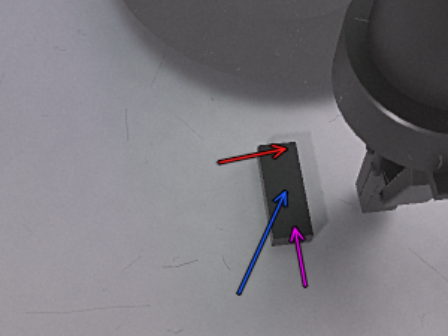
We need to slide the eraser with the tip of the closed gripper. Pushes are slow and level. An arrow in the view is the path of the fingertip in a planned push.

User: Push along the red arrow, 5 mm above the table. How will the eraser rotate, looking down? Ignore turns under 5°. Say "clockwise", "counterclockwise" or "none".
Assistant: clockwise
